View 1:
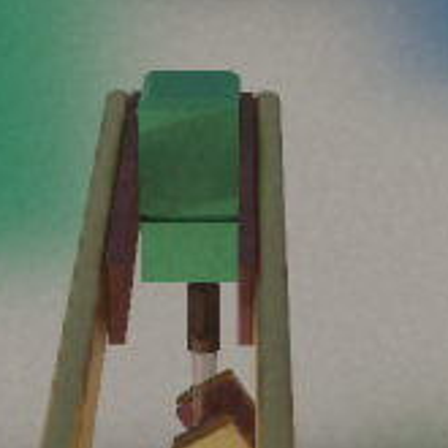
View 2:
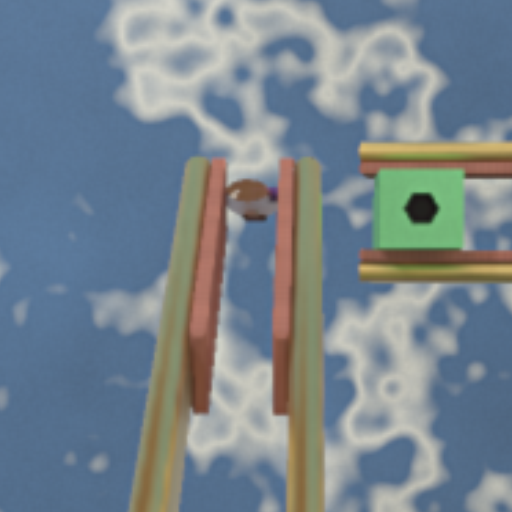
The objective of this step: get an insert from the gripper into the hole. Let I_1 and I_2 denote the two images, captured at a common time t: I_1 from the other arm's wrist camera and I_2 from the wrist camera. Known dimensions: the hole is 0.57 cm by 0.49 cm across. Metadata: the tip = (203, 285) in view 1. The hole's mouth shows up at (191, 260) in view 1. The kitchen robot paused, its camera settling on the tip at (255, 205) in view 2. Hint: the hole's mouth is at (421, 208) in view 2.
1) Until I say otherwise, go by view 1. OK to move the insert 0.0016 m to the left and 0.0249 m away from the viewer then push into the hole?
Not yet. That move goes the wrong way. Shift the insert 0.0016 m to the left and 0.0249 m toward the viewer. Then push it straight in.
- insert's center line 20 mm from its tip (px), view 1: (204, 402)
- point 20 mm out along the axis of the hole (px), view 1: (193, 395)
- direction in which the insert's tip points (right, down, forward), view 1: [0.01, -0.93, -0.37]
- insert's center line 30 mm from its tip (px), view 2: (247, 190)
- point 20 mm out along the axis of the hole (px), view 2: (432, 200)
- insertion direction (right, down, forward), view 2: [0.00, 0.03, 1.00]
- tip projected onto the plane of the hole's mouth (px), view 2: (259, 211)
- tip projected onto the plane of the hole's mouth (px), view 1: (202, 185)
